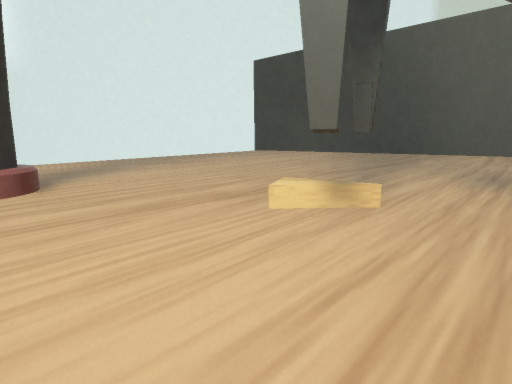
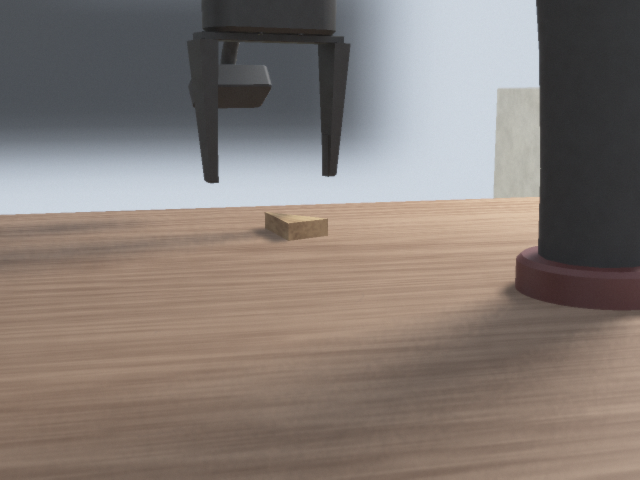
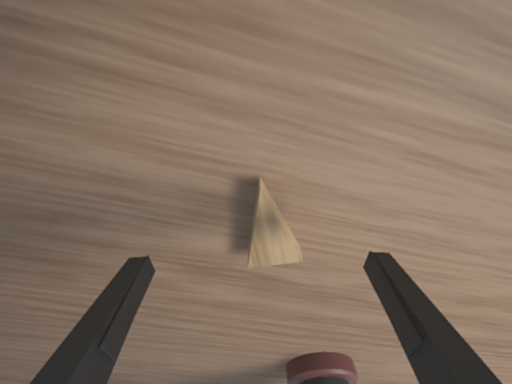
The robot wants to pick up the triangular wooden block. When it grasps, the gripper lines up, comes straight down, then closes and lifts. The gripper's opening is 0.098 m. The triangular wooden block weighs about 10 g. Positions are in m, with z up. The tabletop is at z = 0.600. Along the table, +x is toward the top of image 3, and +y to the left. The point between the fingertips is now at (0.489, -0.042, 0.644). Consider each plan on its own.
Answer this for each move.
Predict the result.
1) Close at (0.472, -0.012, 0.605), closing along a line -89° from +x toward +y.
A finger hits the triangular wooden block on the way in.
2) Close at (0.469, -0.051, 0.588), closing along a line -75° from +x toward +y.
A finger hits the table on the way in.
